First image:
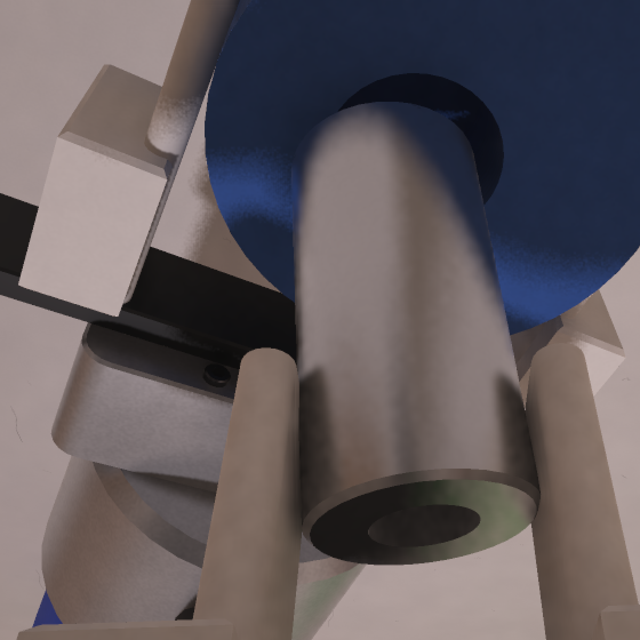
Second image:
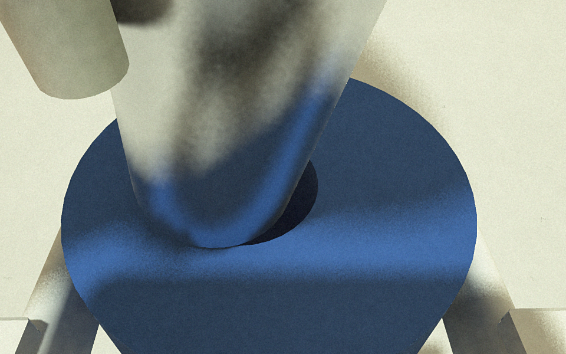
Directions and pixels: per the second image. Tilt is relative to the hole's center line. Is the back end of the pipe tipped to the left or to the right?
right

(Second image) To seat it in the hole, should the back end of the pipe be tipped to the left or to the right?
left

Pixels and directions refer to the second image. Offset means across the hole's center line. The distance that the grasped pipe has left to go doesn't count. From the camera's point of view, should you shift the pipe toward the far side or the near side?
The far side

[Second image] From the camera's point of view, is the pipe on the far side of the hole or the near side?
The near side

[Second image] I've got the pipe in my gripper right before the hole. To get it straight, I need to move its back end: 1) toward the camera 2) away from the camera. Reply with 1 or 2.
2

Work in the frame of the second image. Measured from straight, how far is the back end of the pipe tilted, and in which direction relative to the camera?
15°, toward the camera

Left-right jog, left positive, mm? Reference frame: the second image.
-4.4 mm

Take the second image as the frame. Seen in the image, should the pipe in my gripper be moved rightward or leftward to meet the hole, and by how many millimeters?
Rightward, 4.4 mm
